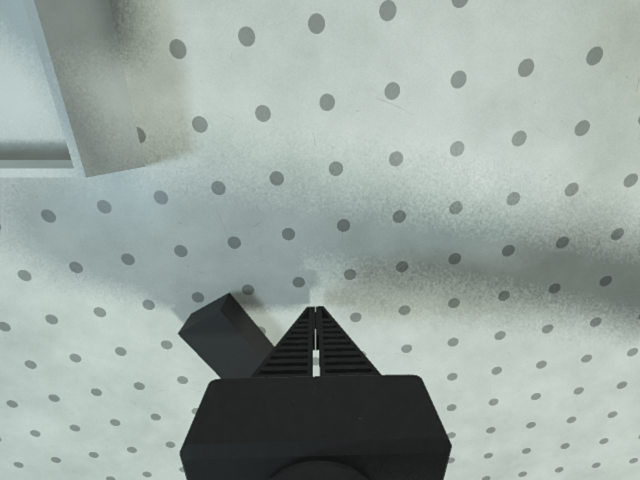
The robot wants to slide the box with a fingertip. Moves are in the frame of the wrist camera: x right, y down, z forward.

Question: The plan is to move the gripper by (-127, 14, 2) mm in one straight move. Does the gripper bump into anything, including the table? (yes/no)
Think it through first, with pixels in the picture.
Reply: Path of the gripper's tip: (315, 313) to (125, 334)
Height above the table: 16 mm to 16 mm
After 42 mm, a finger hits the box at (239, 333).
Answer: yes
